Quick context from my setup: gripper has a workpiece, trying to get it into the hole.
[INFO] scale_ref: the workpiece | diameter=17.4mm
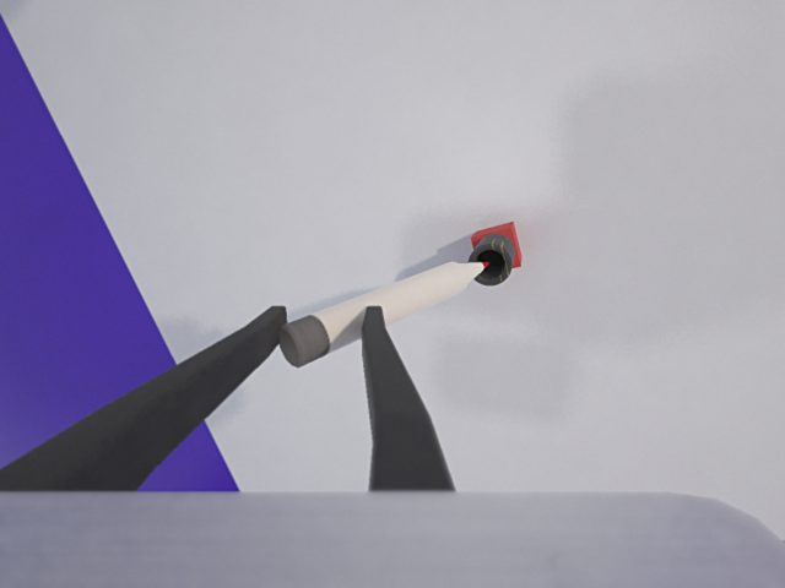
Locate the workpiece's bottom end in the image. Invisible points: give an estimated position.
[487, 263]

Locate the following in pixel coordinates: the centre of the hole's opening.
[489, 265]

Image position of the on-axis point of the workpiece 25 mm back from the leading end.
[461, 274]

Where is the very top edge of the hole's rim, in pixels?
[490, 250]

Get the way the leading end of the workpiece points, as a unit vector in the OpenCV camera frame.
[0.72, -0.29, 0.63]

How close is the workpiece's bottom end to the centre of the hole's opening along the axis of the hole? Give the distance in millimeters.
Unclear when looking along the axis: probably 0 to 8 mm. A look from the side would settle it.

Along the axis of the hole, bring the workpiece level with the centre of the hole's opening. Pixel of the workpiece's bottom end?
[487, 263]

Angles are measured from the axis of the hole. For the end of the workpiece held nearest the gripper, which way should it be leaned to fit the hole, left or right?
right

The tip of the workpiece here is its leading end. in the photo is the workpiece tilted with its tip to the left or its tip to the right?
right

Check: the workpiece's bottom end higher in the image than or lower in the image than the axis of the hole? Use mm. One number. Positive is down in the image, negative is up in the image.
-1.0

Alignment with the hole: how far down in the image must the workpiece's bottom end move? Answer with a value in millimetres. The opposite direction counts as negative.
1.0

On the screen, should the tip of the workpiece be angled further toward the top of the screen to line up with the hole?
No
